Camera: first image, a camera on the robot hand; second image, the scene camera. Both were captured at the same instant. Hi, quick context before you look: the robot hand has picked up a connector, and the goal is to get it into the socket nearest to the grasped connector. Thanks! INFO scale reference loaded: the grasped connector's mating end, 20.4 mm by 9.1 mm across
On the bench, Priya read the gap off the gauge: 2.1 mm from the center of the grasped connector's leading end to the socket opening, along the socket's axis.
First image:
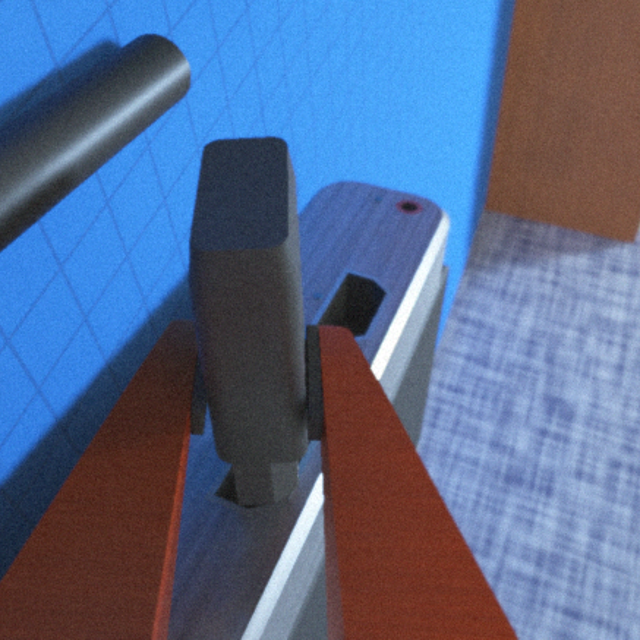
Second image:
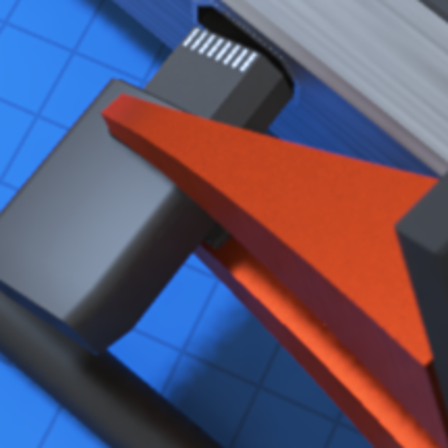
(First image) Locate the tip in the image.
(269, 448)
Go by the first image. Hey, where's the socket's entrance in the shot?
(269, 457)
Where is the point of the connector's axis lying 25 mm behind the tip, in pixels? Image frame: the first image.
(258, 338)
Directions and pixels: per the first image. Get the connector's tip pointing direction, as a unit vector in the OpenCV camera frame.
[0.08, 0.81, 0.58]
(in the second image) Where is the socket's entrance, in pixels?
(245, 47)
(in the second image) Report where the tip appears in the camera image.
(237, 56)
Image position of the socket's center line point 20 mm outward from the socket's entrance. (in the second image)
(159, 131)
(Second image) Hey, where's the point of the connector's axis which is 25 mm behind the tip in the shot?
(141, 175)
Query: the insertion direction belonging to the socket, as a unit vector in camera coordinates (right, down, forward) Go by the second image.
[0.67, -0.69, 0.26]
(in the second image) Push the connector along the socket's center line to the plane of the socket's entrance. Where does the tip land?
(246, 47)
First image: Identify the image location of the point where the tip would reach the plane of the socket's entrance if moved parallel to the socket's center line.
(269, 457)
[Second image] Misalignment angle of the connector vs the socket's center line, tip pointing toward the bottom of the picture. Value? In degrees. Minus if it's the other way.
-6
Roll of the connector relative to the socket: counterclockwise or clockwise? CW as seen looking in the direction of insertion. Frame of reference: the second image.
Counterclockwise
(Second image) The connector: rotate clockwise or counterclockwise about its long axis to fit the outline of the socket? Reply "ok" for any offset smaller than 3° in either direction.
Clockwise
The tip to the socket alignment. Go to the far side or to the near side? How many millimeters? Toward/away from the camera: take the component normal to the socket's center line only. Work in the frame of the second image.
0 mm
